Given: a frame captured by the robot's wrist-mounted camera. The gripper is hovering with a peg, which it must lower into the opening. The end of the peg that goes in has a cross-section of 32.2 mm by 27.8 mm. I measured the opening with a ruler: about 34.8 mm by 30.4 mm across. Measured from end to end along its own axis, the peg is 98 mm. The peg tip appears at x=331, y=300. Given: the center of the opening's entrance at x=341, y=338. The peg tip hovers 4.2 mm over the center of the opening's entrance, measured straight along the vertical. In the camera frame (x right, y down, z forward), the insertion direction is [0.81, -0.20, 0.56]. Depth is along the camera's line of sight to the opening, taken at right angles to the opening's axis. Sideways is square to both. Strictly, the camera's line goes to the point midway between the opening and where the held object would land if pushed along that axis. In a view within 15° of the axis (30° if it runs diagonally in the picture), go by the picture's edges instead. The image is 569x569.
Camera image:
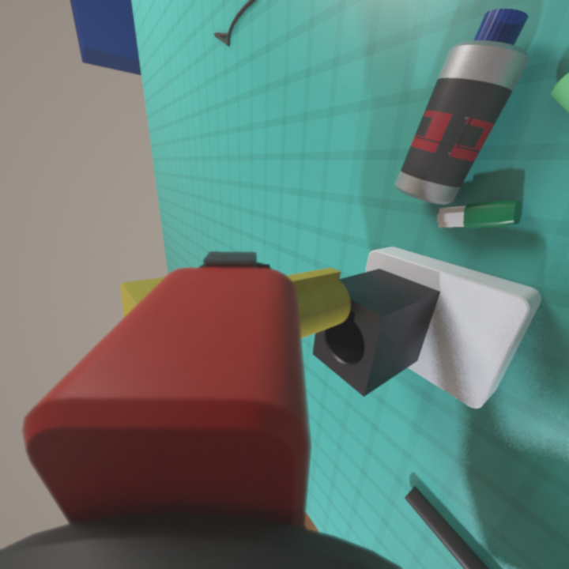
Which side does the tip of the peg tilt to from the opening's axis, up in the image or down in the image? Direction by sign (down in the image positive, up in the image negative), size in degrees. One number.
0

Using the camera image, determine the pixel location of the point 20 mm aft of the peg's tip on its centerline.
x=305, y=307

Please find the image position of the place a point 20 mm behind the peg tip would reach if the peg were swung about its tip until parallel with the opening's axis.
x=303, y=308

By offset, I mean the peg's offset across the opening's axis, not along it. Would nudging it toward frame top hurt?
Yes

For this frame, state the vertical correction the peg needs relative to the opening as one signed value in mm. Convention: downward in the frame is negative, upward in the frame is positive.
-22.4 mm

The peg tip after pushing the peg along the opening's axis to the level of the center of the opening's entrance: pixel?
x=336, y=298

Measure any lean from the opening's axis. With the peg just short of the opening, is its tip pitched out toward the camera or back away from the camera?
Back away from the camera

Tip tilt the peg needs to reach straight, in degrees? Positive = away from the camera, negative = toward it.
-5°

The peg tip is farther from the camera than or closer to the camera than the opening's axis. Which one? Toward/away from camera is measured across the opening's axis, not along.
Closer

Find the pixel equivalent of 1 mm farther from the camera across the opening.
1.2

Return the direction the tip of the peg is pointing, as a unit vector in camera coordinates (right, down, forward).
[0.76, -0.16, 0.63]

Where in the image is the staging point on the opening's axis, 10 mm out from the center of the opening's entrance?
x=329, y=344

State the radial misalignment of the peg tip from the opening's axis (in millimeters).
24.1 mm
